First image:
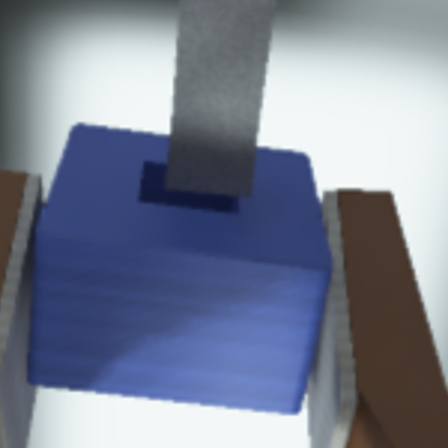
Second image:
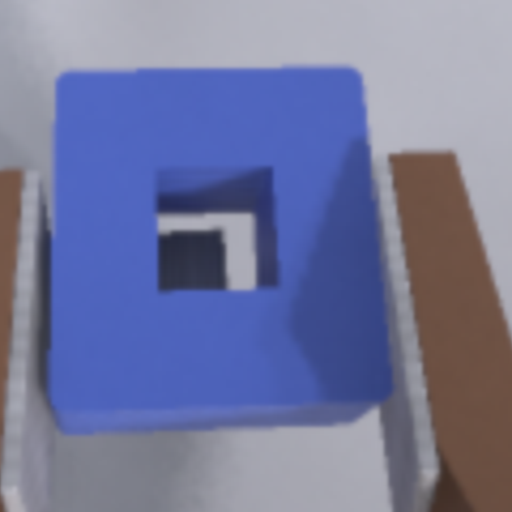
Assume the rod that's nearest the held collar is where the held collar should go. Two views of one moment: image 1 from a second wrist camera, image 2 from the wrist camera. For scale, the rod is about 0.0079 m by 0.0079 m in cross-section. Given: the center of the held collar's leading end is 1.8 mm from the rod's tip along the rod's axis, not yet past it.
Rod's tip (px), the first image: (209, 172)
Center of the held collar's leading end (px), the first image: (189, 186)
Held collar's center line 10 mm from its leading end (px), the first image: (176, 276)
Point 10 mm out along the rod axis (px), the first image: (200, 258)
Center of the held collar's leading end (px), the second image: (202, 269)
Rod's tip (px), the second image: (183, 275)
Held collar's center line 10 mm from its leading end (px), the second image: (211, 243)
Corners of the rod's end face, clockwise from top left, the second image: (137, 233), (223, 228), (230, 318), (140, 324)
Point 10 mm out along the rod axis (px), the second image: (184, 239)
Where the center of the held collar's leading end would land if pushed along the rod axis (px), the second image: (202, 274)
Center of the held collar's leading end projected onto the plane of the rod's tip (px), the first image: (191, 170)
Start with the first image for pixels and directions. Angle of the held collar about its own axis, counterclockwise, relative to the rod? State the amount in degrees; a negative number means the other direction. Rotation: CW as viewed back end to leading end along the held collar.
-1
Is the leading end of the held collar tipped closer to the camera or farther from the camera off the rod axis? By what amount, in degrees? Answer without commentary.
5° farther
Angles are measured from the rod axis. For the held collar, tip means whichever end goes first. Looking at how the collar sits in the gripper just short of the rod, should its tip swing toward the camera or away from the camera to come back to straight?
Its tip should swing 5° toward the camera.
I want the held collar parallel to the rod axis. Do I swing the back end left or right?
Right
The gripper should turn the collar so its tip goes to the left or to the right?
So the tip goes to the left.
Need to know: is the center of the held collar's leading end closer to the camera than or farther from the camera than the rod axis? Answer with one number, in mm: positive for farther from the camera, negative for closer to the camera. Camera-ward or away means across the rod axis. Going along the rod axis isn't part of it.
0
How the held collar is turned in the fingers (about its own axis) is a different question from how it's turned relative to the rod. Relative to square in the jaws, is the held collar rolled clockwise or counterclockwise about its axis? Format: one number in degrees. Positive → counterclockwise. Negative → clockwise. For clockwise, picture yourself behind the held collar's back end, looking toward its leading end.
0
